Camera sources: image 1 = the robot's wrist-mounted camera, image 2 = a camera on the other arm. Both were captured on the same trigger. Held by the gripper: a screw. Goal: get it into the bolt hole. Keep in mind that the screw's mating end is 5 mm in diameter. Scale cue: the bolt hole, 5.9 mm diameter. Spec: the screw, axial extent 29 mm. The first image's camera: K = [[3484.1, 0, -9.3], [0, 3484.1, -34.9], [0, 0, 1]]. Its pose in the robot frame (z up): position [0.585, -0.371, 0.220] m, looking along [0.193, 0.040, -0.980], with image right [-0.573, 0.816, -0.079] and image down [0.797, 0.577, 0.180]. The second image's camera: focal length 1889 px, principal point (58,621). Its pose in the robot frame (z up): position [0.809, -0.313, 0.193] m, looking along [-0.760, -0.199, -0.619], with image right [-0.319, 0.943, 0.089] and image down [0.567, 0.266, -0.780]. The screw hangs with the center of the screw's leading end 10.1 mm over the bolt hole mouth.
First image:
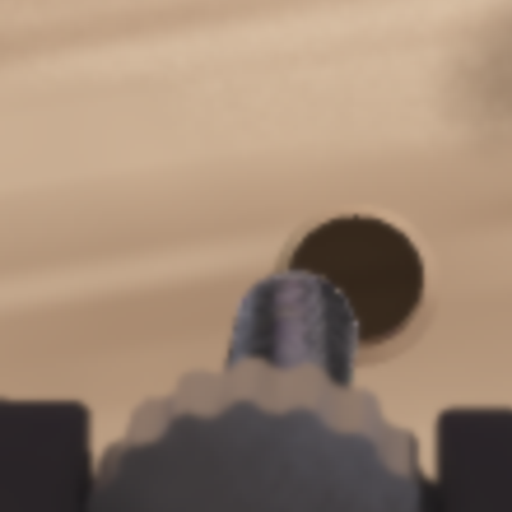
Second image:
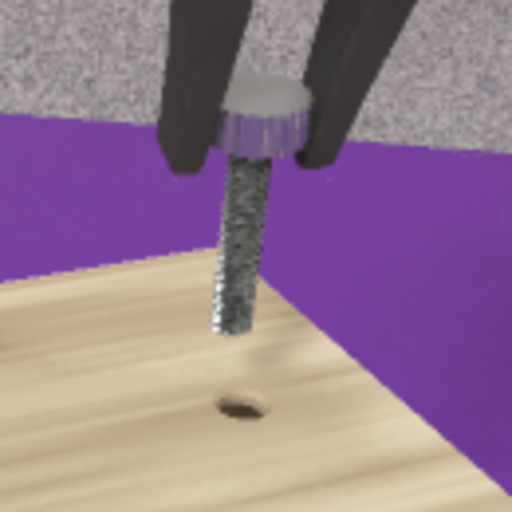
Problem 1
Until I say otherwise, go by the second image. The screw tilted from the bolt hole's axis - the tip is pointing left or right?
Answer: right

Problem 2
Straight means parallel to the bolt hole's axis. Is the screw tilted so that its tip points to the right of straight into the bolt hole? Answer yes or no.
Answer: yes

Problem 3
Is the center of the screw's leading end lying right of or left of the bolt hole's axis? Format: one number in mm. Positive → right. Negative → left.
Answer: -2.8

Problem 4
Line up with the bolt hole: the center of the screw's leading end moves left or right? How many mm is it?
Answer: 2.8 mm right

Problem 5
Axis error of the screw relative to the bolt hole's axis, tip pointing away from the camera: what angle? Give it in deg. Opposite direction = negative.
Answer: 1

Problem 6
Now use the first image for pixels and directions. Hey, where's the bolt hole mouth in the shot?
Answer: (356,285)

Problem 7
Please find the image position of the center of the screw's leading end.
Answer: (295,328)

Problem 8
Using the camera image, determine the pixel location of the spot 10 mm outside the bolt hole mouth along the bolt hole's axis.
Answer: (362,353)

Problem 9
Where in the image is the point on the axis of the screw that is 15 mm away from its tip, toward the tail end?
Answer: (277,446)

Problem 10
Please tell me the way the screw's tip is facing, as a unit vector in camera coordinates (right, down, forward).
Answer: [0.13, -0.18, 0.98]

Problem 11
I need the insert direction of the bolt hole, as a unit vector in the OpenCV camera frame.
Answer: [0.08, -0.18, 0.98]

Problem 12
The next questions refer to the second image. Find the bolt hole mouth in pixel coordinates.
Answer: (242,403)

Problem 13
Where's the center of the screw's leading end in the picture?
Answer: (230,326)

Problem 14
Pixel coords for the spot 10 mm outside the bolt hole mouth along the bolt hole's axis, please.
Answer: (254,330)

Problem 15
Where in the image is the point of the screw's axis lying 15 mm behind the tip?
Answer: (244,209)

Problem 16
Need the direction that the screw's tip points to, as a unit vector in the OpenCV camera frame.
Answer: [-0.04, 0.77, 0.63]

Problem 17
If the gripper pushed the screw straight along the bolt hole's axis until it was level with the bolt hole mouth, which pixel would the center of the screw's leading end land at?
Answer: (218,400)

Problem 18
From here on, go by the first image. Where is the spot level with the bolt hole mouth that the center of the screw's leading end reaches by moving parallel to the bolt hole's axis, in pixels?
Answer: (294,261)
